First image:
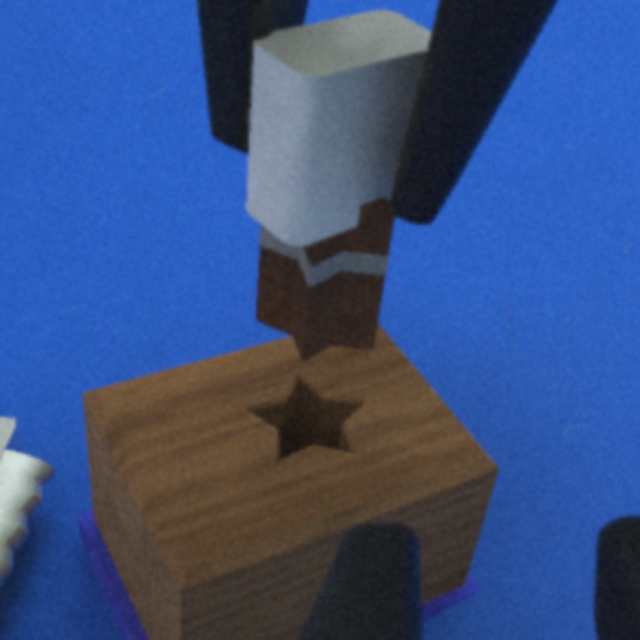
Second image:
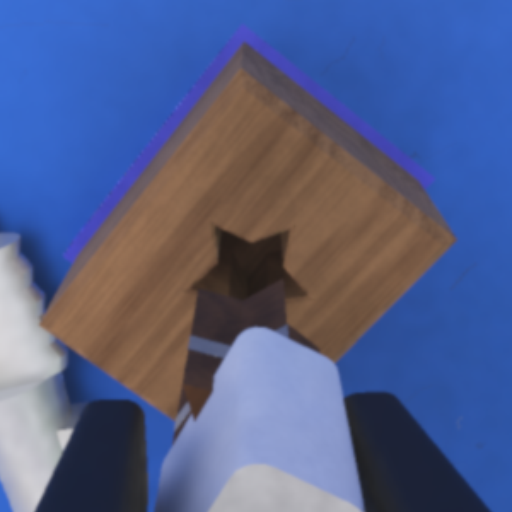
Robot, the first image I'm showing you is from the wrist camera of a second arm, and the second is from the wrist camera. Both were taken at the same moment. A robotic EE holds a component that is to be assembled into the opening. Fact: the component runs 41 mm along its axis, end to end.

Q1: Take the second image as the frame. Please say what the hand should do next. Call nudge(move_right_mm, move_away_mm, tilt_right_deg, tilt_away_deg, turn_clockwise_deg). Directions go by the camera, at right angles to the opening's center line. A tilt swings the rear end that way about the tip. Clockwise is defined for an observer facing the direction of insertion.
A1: nudge(0.0, 0.0, 0, 0, 11)
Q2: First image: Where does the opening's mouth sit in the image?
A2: [308, 417]
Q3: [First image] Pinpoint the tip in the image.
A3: [319, 324]
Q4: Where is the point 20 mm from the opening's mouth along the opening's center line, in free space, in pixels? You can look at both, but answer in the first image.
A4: [320, 313]
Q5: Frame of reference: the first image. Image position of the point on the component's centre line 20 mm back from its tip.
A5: [333, 201]
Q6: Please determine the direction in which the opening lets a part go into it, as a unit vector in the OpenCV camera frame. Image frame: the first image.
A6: [-0.15, 0.76, 0.63]
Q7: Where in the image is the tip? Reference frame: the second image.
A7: [248, 333]
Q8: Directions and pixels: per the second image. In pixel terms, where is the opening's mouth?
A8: [249, 276]
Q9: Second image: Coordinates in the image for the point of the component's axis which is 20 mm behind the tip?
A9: [247, 426]
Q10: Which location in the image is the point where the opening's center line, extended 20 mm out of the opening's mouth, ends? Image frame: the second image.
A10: [248, 341]
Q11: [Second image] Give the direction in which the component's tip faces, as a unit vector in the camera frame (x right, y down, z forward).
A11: [0.10, -0.35, 0.93]
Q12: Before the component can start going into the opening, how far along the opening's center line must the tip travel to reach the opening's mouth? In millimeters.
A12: 18.0 mm
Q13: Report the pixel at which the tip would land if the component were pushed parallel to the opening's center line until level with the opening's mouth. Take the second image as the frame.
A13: [249, 275]
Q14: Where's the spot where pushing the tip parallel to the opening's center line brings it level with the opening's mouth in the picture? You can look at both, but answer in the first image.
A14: [309, 417]
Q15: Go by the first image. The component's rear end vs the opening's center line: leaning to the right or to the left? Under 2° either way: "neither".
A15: neither
